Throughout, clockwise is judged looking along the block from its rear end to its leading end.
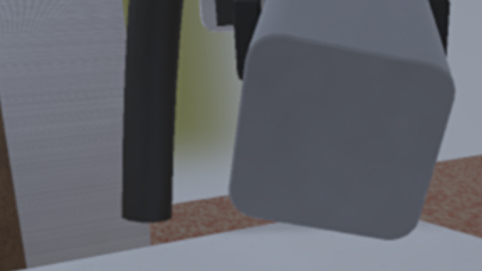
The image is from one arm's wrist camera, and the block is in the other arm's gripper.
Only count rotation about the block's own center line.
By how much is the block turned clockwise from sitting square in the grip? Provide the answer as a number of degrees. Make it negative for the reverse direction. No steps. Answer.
-11
